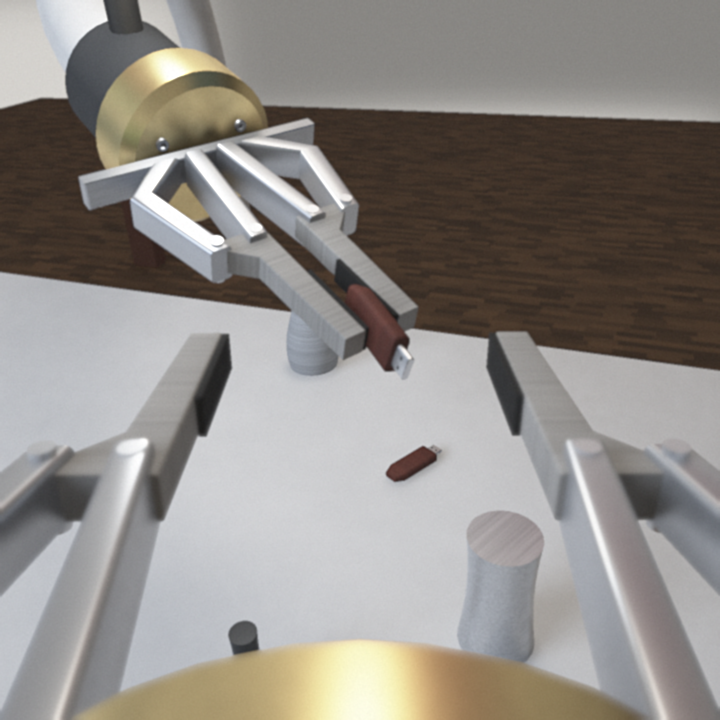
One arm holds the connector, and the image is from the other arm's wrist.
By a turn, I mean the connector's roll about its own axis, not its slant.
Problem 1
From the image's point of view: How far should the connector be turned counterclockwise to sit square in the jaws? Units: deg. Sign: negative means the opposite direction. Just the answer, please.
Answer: 14
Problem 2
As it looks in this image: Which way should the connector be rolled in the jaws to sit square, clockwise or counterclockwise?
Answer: counterclockwise
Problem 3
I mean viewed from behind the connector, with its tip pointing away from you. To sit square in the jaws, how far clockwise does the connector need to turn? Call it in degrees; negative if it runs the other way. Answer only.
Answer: 14
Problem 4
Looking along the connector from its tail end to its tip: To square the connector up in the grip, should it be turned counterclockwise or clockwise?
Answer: clockwise
